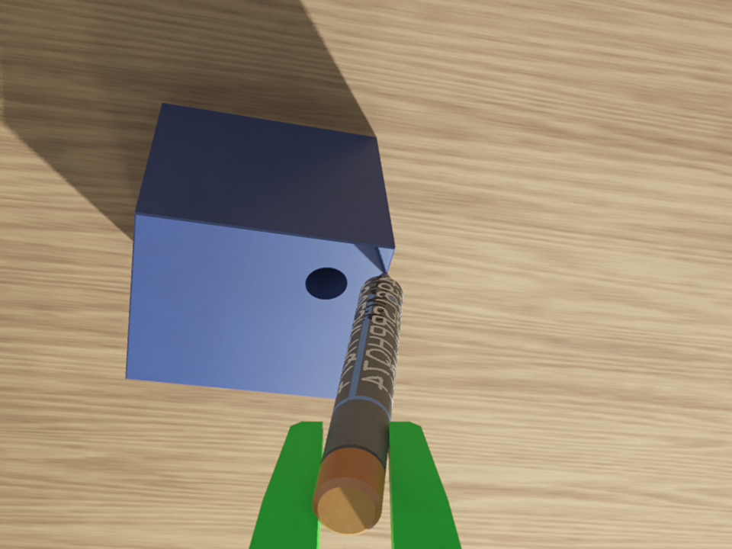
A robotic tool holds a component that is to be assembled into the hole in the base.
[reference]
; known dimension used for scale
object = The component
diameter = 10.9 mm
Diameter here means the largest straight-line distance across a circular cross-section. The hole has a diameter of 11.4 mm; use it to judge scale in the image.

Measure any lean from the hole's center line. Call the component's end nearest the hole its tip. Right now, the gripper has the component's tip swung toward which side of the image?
Right
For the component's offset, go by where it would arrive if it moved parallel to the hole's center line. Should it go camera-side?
No.
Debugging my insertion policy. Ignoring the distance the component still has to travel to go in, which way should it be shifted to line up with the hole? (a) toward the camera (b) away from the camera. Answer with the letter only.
b
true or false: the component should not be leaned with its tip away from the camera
true
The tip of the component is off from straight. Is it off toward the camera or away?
away
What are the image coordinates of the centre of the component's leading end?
(385,273)
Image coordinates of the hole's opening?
(326,283)
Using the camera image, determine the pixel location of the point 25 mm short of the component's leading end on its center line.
(378,312)
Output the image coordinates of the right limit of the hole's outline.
(347,281)
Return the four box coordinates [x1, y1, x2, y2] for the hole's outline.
[305, 267, 347, 299]
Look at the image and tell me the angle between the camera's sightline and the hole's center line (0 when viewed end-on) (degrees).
40
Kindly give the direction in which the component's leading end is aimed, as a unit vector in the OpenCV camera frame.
[0.09, -0.37, 0.92]
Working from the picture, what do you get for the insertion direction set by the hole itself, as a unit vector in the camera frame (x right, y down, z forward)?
[-0.07, -0.64, 0.77]
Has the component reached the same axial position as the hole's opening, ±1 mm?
Yes
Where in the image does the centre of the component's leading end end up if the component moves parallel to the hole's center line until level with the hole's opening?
(385,272)
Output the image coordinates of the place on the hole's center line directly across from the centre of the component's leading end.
(326,284)
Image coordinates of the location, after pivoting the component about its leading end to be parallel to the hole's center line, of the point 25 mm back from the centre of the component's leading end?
(394,338)
